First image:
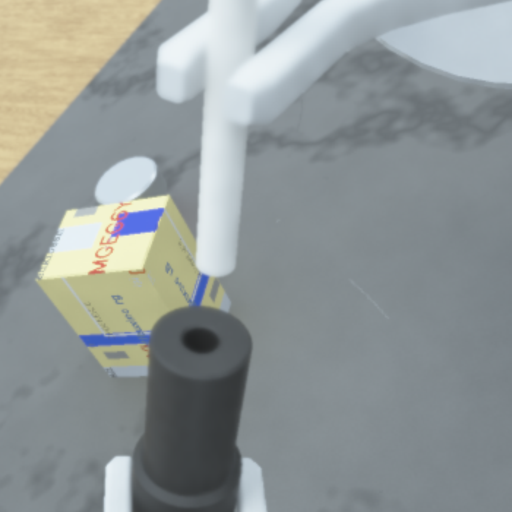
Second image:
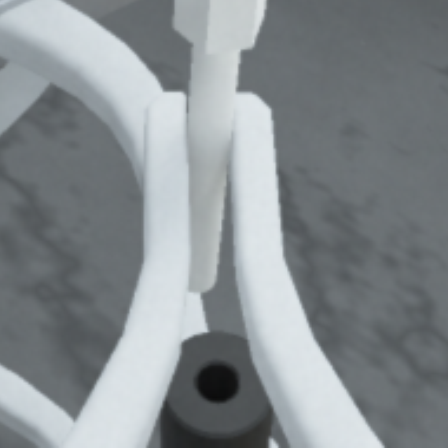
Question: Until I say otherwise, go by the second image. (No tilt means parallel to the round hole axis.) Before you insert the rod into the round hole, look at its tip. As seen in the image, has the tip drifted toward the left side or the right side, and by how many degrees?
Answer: The left side, 2 degrees
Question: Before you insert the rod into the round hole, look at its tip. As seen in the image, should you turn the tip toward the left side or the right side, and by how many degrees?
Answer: The right side, 2 degrees
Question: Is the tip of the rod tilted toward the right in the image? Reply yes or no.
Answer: no
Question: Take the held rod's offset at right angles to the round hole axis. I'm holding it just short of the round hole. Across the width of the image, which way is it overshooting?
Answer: To the left.
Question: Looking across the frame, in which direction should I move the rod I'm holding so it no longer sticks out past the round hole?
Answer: To the right.
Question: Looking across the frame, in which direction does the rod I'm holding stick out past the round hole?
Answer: To the left.
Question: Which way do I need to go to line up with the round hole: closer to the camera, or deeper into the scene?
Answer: Closer to the camera.
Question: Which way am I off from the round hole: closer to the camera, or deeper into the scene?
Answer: Deeper into the scene.
